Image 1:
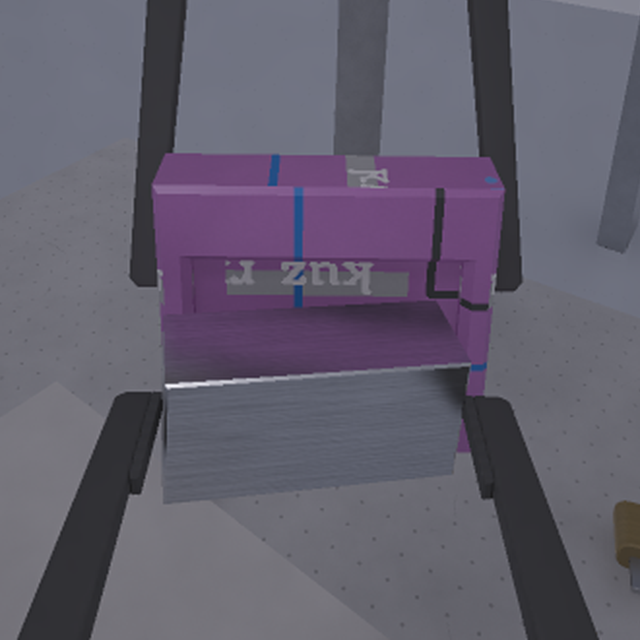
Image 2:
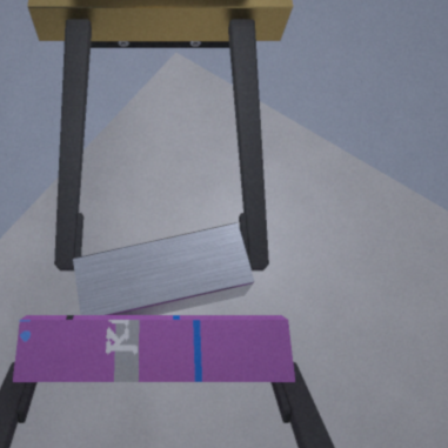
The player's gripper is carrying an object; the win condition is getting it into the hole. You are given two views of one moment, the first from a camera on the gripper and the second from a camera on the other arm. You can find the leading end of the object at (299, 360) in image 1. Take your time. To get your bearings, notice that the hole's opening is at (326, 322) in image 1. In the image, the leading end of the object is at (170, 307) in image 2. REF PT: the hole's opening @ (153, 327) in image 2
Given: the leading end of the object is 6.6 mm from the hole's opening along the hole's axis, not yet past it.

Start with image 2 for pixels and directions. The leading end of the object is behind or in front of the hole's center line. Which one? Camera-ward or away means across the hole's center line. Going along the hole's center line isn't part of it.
behind
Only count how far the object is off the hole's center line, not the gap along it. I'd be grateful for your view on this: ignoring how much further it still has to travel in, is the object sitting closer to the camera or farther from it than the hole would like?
farther
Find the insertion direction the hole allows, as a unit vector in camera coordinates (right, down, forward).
[0.00, 0.91, -0.42]
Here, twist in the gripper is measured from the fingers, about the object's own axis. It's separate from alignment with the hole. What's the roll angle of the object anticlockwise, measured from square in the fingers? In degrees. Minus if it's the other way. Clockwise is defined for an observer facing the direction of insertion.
-4
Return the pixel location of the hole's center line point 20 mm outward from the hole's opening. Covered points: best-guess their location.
(153, 264)
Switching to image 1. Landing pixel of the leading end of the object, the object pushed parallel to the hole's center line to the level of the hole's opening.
(300, 339)
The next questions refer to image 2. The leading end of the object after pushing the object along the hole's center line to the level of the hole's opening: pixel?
(170, 328)
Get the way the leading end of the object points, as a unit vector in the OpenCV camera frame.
[0.20, 0.89, -0.41]
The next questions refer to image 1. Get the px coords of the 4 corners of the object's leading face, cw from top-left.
(165, 315), (432, 300), (418, 400), (163, 421)
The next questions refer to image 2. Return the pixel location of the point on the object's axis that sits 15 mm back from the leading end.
(160, 263)
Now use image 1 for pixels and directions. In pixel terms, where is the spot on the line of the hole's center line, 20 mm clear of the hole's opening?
(327, 390)
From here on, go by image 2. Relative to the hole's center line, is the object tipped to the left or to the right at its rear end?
left
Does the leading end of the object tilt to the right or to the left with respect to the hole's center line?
right
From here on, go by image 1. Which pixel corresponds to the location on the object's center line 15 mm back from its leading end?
(313, 414)
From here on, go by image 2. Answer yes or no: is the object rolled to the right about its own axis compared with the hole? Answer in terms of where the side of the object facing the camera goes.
no
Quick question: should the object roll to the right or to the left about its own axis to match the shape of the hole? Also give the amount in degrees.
4° right
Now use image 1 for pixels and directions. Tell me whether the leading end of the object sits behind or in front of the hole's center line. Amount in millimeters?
4.4 mm behind
